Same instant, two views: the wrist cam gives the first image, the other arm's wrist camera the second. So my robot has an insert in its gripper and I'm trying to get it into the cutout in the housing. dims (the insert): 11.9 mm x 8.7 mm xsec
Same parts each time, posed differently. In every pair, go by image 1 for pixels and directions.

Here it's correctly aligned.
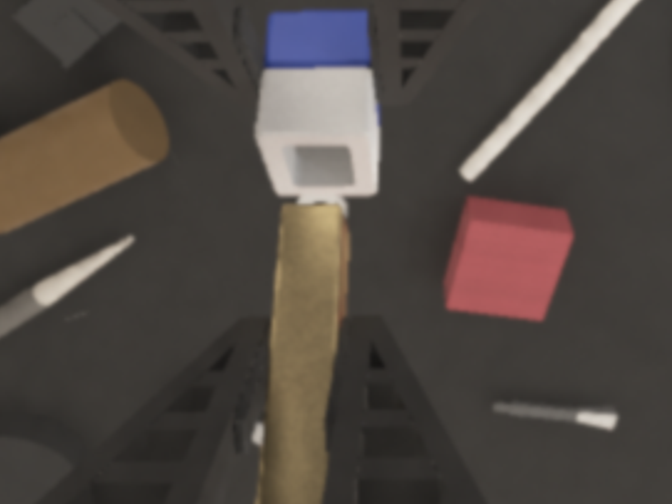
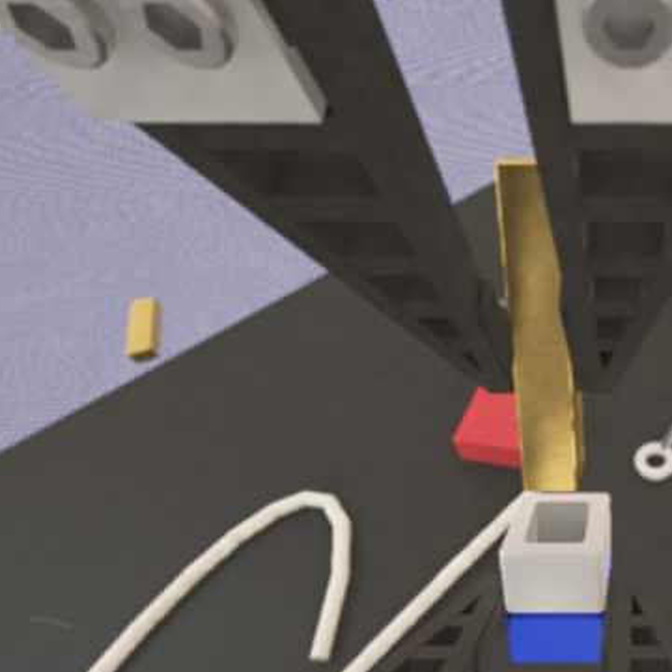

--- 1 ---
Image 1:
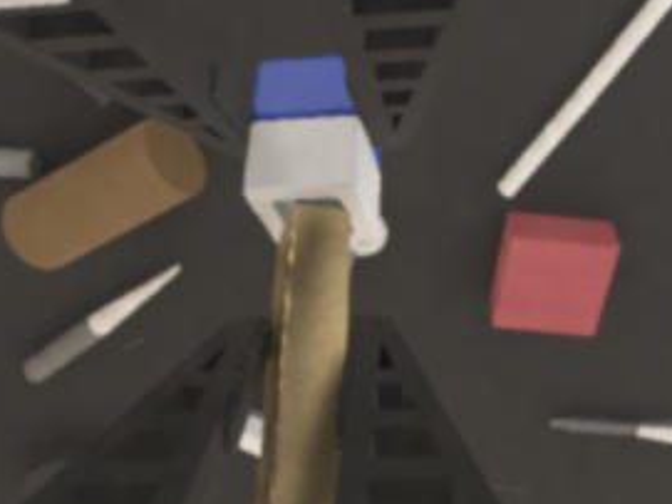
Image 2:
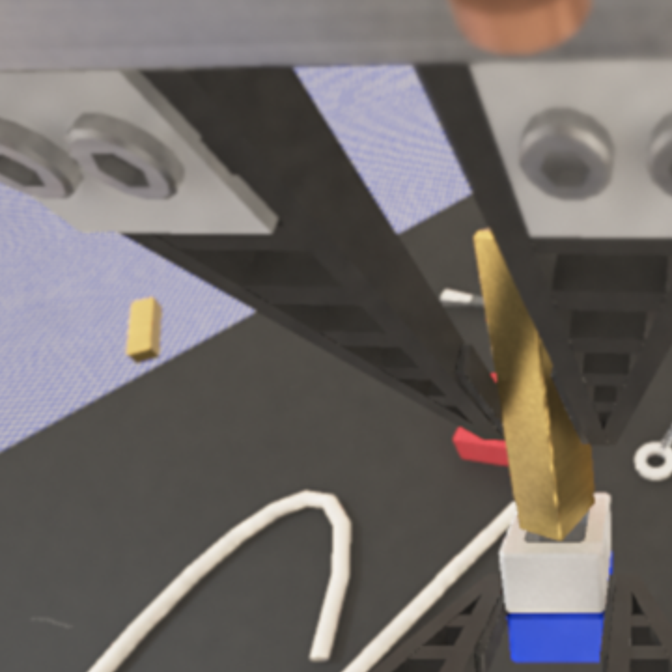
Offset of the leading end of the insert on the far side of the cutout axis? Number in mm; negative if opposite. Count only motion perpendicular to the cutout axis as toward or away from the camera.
0
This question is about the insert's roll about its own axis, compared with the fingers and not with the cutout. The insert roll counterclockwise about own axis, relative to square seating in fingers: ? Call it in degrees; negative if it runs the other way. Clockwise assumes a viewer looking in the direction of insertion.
-19.1
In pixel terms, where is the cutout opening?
[314, 218]
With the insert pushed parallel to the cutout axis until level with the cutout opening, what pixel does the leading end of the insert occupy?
[314, 217]
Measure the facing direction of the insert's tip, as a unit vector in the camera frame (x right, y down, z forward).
[-0.03, -0.82, 0.57]

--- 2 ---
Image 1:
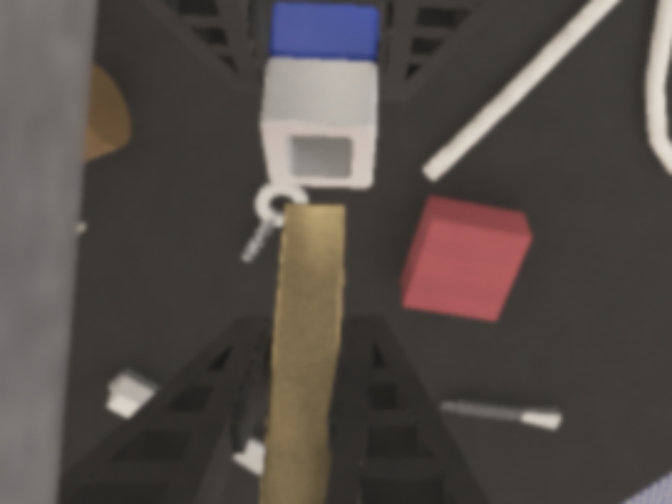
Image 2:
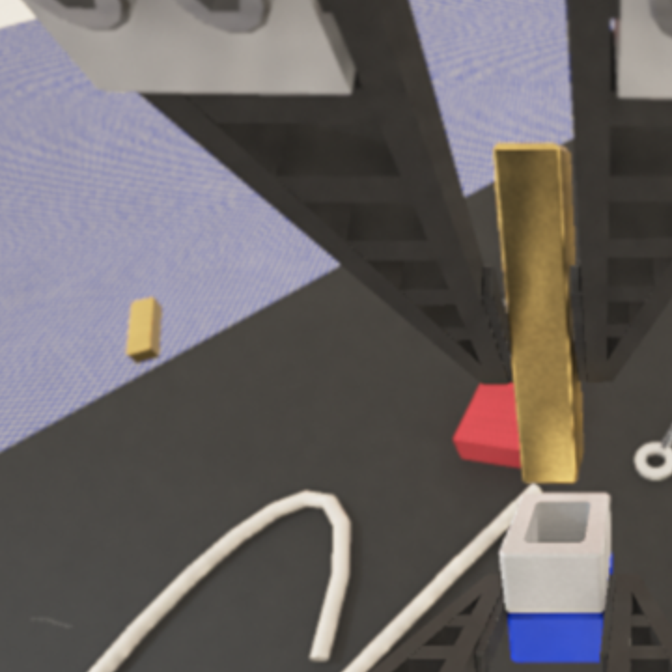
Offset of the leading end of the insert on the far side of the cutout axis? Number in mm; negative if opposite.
0
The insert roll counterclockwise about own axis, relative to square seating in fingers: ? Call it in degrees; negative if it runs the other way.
-5.2
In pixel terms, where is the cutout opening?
[319, 157]
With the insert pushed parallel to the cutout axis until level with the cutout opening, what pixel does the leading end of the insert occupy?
[319, 157]
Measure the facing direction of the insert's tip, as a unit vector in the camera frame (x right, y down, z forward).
[-0.01, -0.87, 0.50]

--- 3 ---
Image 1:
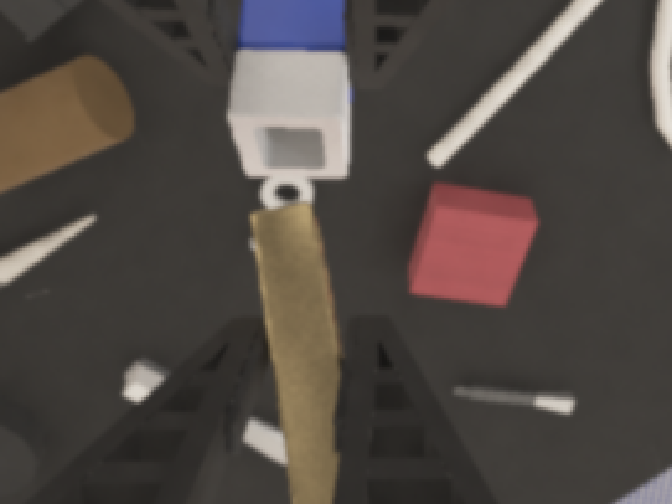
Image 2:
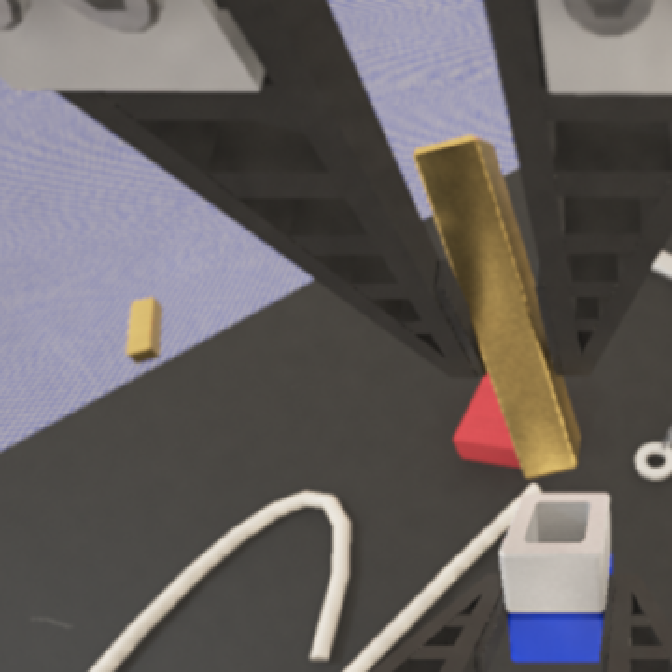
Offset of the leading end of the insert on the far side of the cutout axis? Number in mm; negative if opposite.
0
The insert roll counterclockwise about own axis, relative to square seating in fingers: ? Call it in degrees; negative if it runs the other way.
-0.1
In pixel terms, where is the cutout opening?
[291, 149]
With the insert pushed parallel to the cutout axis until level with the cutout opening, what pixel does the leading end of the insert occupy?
[291, 150]
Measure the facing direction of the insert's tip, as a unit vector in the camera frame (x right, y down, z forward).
[-0.23, -0.85, 0.46]

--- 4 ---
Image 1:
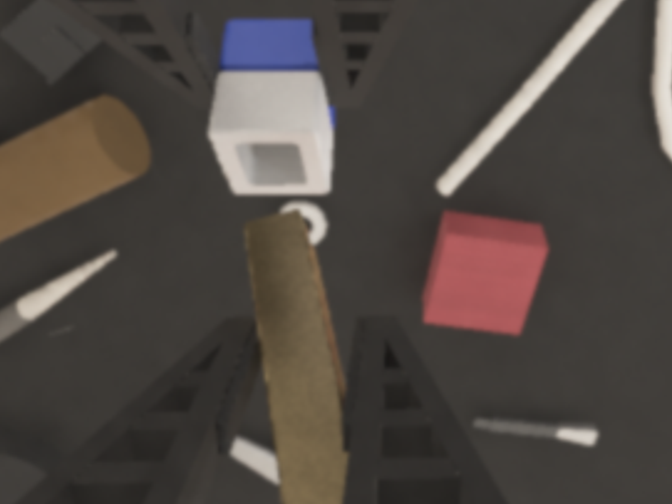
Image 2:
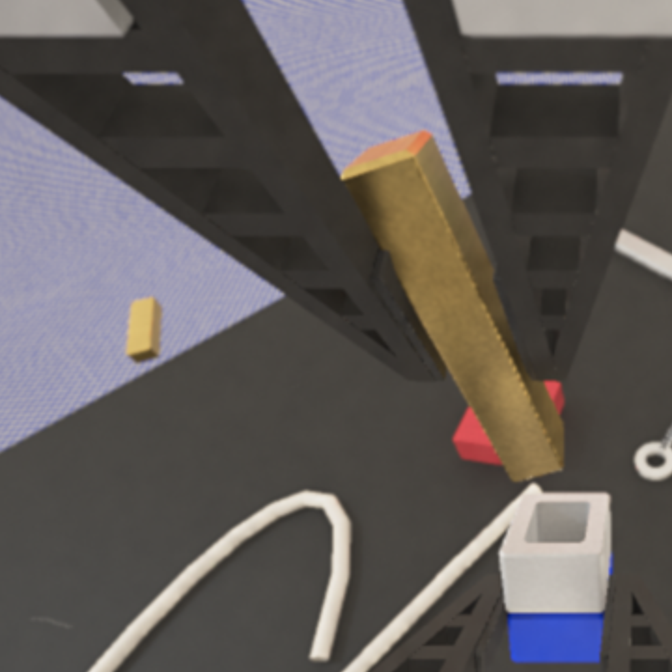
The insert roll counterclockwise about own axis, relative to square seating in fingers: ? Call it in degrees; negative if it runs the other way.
6.9
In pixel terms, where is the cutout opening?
[272, 165]
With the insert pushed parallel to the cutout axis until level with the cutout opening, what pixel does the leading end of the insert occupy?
[287, 165]
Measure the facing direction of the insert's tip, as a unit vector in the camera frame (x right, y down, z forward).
[-0.27, -0.64, 0.72]
